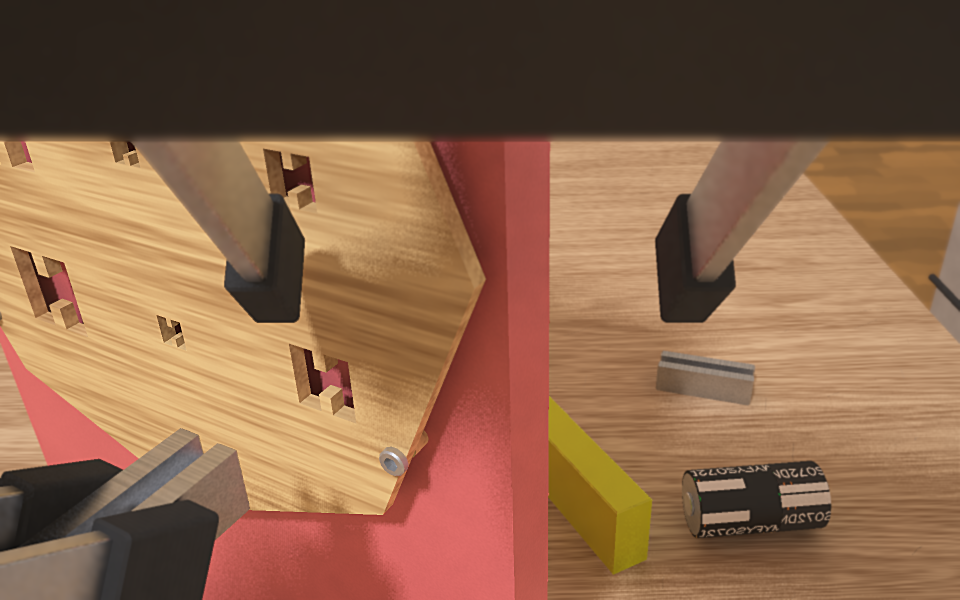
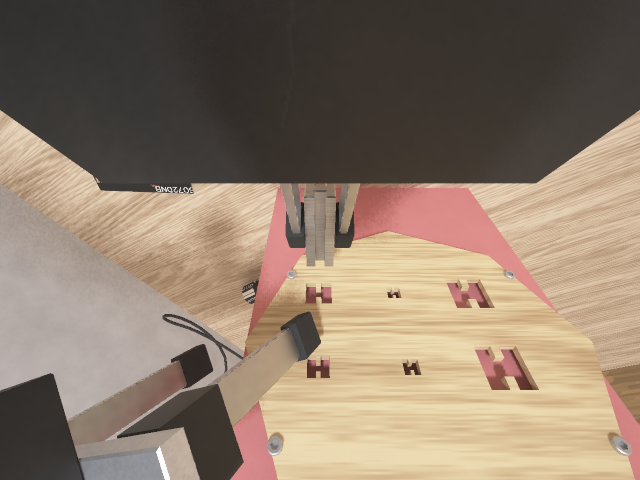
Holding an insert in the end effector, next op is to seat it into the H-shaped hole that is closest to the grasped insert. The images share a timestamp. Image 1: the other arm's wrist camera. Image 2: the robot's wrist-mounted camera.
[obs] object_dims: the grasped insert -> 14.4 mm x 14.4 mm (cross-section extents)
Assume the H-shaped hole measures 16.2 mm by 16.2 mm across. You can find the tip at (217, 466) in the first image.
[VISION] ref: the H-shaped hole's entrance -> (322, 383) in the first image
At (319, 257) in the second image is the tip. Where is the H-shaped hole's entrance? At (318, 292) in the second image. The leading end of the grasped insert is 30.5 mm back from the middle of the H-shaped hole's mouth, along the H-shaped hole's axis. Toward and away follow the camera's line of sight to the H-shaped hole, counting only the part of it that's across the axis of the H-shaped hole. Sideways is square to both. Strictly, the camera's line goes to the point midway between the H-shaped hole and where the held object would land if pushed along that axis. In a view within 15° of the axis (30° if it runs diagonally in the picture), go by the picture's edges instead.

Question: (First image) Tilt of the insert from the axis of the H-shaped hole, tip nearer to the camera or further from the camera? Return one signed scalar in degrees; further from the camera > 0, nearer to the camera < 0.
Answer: -0.1
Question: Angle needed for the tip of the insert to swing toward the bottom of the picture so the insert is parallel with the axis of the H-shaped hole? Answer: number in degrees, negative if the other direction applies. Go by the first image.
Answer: 0.1
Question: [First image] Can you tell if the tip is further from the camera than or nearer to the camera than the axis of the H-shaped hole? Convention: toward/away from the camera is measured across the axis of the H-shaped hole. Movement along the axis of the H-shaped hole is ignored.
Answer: Further
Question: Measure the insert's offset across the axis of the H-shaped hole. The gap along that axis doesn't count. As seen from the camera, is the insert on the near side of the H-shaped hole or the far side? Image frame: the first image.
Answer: far
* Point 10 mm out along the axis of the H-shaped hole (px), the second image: (318, 282)
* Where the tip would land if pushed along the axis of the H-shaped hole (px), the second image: (320, 292)
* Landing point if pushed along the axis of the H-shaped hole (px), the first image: (319, 383)
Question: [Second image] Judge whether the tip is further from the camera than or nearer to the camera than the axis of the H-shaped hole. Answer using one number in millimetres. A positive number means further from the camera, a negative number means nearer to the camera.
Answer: 0
